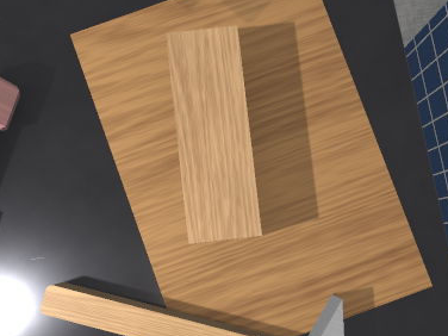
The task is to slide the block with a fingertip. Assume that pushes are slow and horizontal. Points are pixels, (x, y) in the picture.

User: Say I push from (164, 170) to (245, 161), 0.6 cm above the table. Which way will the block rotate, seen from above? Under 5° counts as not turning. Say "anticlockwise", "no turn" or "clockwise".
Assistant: anticlockwise
